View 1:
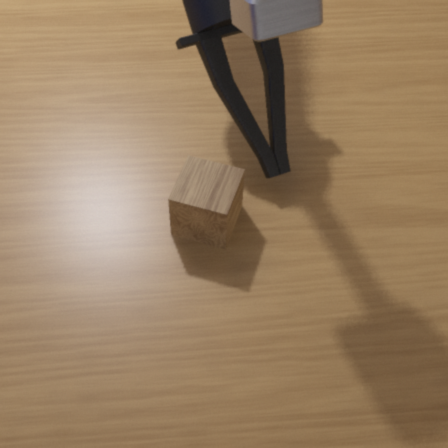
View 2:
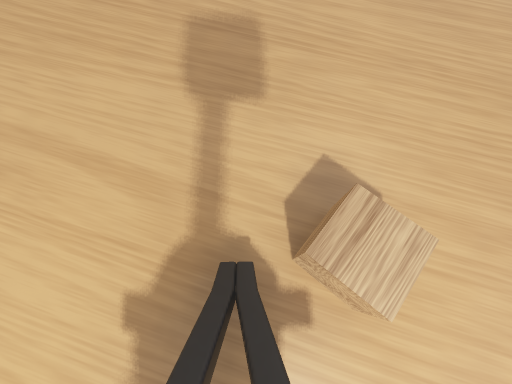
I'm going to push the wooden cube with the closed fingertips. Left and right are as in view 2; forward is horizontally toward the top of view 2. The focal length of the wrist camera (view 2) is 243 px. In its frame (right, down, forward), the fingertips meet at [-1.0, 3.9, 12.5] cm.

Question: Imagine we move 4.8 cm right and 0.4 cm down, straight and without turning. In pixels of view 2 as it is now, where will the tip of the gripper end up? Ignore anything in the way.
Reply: [327, 269]

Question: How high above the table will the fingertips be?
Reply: 1.1 cm

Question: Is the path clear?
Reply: No.
